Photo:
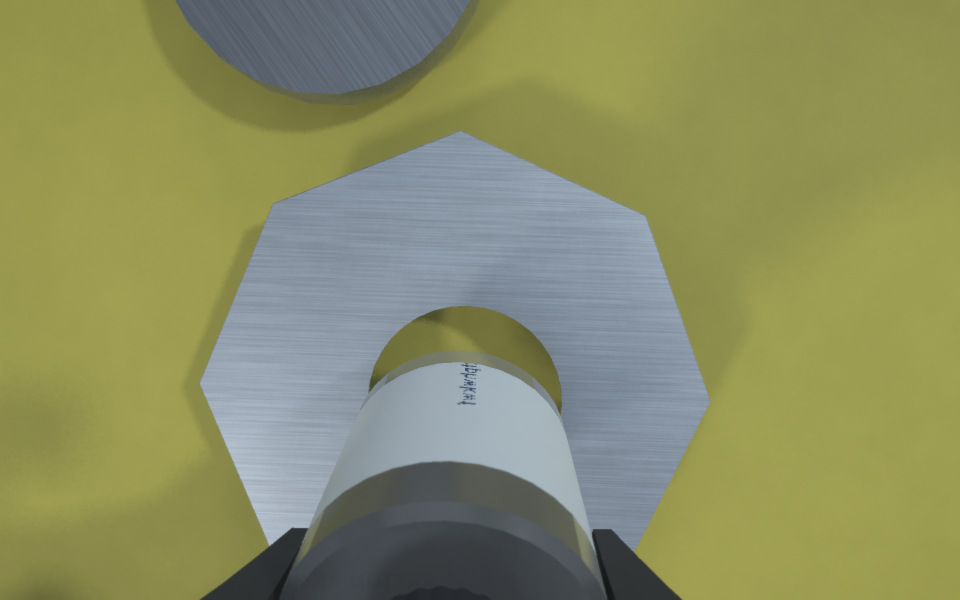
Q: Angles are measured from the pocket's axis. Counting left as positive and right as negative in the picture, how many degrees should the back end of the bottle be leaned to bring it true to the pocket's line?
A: 3°

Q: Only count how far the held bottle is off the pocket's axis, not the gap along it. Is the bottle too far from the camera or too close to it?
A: Too far from the camera, by 4.1 mm.

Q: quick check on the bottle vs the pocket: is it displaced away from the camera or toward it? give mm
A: away from the camera, 4.1 mm

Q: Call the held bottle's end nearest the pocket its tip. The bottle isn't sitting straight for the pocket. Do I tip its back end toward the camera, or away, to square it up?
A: Toward

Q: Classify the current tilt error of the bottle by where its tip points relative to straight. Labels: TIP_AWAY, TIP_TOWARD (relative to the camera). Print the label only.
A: TIP_TOWARD

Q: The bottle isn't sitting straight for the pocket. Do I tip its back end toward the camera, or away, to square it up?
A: Toward
